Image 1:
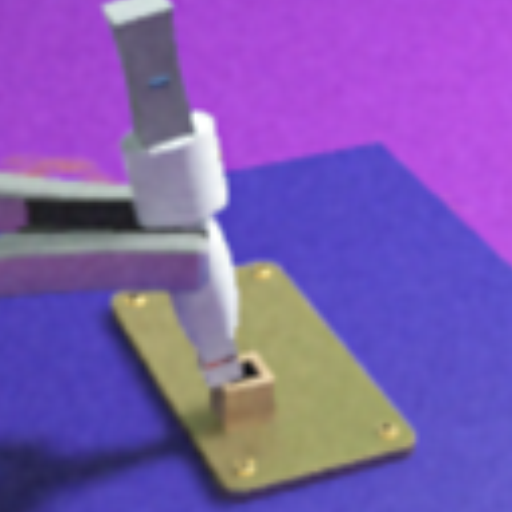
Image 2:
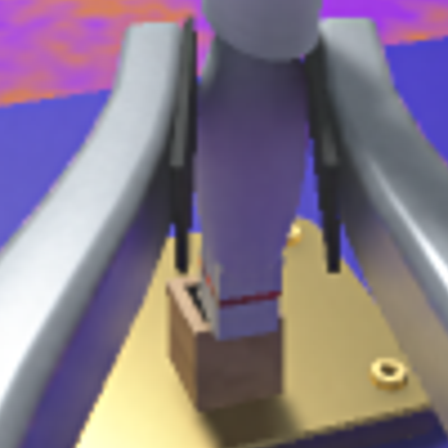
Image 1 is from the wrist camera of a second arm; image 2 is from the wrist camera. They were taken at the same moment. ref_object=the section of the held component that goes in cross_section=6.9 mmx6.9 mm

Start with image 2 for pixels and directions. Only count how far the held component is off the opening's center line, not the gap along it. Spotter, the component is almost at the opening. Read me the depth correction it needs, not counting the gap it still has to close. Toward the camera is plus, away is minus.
-4.1 mm
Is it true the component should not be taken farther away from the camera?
No
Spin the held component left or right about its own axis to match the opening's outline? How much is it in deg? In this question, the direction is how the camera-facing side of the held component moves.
Can't tell exactly from this view: somewhere between 19° left and 8° right. A closer look or another angle would help.
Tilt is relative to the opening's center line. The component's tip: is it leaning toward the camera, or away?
away
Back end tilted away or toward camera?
toward
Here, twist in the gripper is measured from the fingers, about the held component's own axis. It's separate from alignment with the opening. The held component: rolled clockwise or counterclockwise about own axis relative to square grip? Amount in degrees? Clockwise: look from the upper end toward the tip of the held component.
Unclear from this view: somewhere between 2° counterclockwise and 29° counterclockwise. I'd look again from closer, or from another side.
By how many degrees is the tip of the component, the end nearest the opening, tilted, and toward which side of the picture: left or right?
4° to the left
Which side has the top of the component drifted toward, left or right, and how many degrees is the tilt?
Right, 4°
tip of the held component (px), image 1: (220, 373)
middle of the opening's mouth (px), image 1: (241, 371)
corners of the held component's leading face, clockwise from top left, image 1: (198, 369), (230, 358), (242, 377), (209, 388)
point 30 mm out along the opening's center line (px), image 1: (236, 239)
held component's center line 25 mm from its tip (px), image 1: (196, 270)
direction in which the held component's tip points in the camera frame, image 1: [0.14, 0.72, 0.68]
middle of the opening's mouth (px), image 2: (223, 297)
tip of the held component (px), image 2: (237, 314)
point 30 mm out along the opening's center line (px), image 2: (220, 55)
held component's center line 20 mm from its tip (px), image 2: (247, 167)
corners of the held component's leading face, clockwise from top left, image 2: (197, 297), (256, 287), (277, 331), (216, 342)
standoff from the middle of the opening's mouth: 0.7 mm
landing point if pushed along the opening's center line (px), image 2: (237, 319)
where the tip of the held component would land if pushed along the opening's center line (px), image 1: (220, 376)
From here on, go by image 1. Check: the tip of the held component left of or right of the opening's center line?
left
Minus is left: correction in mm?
4.1 mm
